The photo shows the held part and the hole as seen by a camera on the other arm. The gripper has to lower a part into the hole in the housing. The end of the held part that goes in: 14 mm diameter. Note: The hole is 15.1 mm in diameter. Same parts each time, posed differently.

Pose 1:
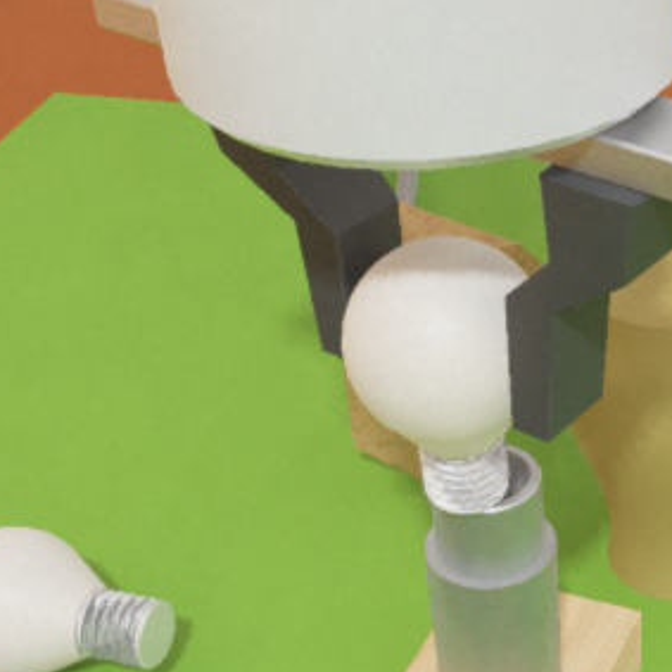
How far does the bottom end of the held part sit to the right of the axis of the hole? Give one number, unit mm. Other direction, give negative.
-3
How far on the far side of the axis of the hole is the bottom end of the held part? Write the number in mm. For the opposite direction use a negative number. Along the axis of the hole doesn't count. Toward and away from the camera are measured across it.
-4
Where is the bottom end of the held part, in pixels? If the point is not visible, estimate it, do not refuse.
[467, 484]

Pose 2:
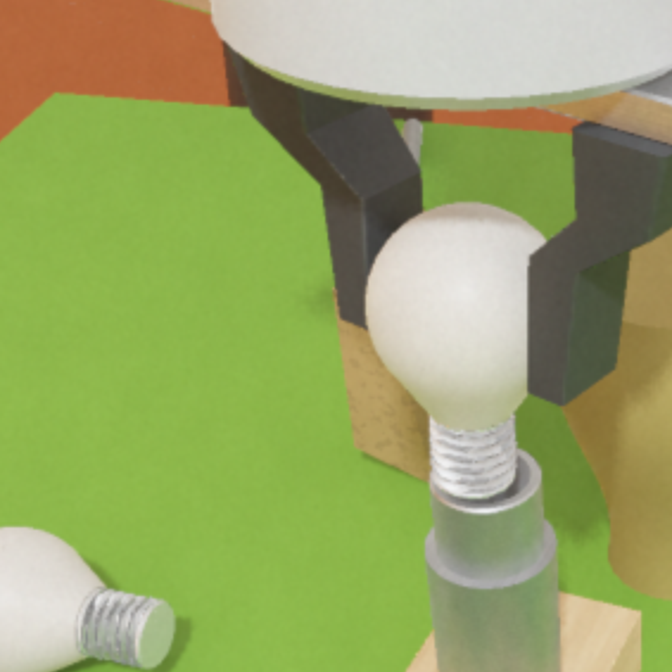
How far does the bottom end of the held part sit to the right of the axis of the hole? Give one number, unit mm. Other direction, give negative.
-2
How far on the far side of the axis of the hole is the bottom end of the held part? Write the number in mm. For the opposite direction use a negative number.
-2
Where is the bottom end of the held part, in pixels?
[474, 474]

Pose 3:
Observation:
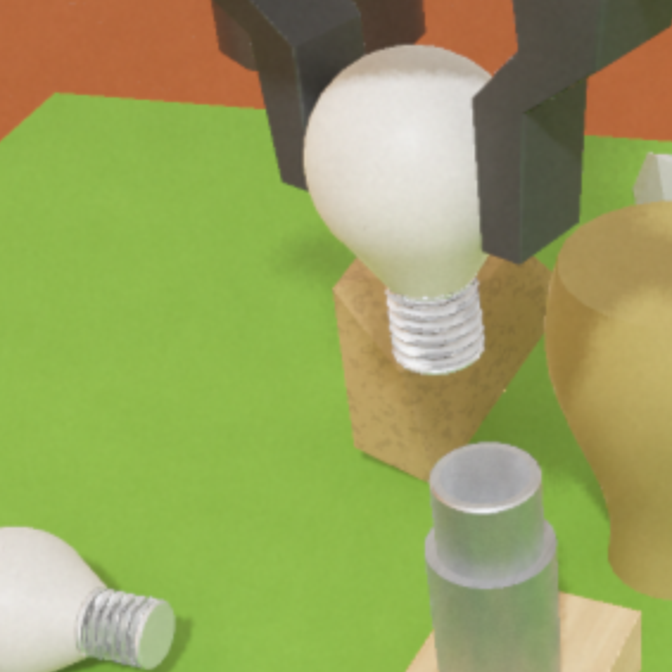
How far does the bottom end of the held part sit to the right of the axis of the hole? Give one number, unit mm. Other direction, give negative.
-6
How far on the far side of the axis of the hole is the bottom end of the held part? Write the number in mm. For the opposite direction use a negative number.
-5
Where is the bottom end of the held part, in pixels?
[439, 350]

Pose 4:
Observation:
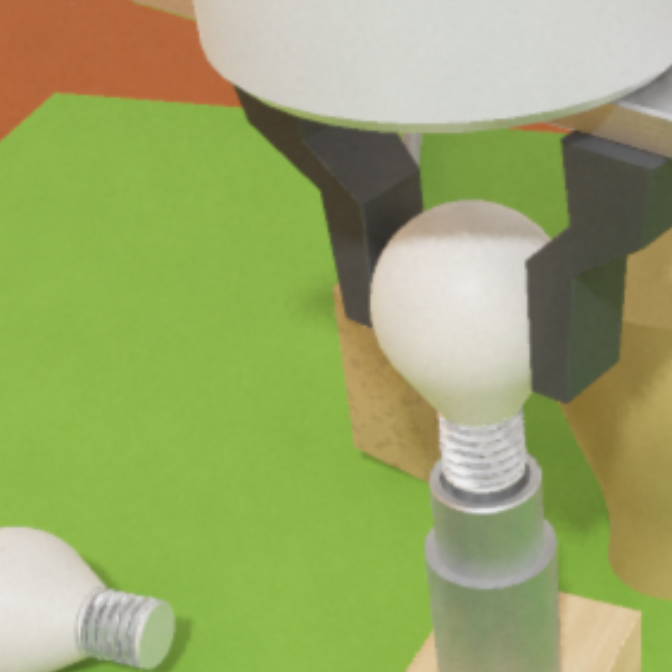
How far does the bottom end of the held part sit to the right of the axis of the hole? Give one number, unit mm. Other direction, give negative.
0
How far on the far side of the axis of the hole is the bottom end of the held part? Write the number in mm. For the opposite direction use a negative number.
0
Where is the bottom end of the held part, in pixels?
[484, 468]

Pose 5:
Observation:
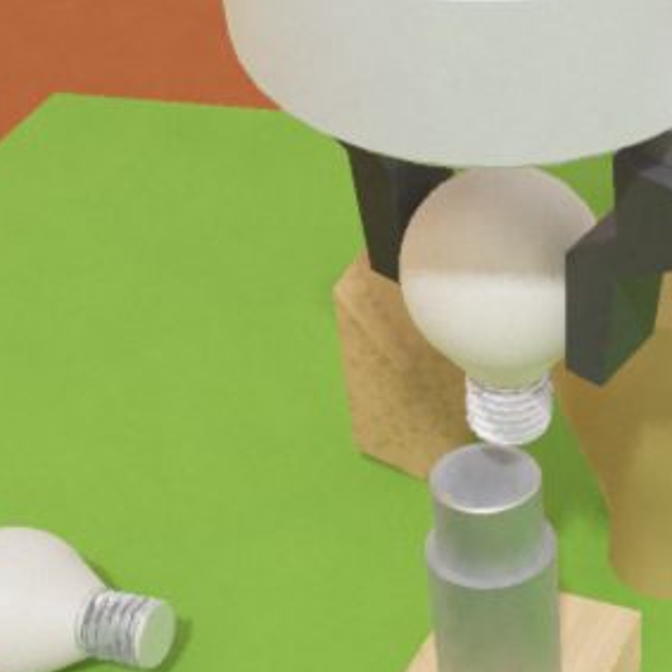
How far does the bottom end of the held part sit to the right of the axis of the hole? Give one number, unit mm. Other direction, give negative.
+5
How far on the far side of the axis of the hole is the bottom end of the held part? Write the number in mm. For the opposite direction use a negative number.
+3
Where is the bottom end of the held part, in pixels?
[509, 416]

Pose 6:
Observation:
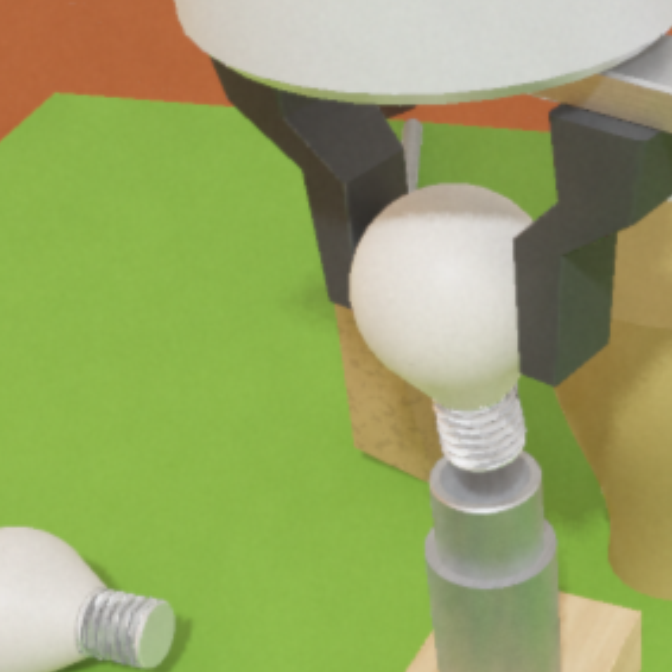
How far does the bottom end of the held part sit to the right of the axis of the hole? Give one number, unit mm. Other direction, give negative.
0
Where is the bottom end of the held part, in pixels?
[484, 443]

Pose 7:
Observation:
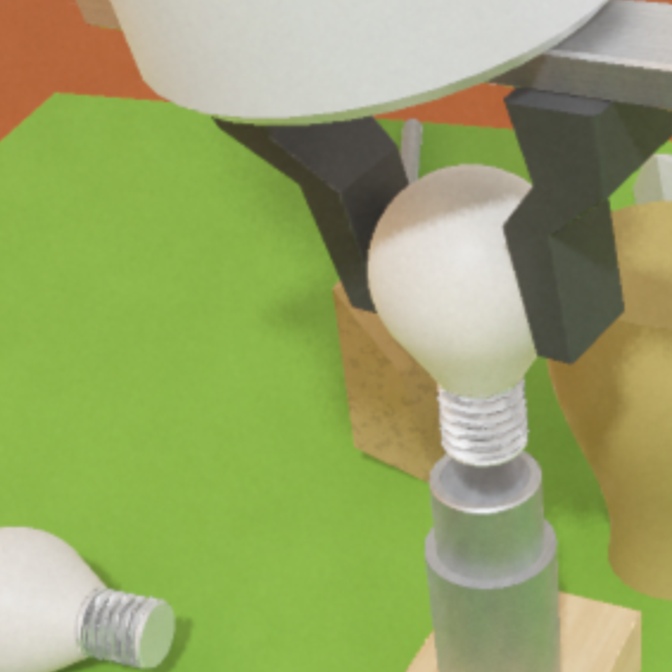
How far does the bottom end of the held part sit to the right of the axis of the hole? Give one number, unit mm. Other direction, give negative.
0
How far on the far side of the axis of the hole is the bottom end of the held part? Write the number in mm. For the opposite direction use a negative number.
-2
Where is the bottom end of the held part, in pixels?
[485, 442]
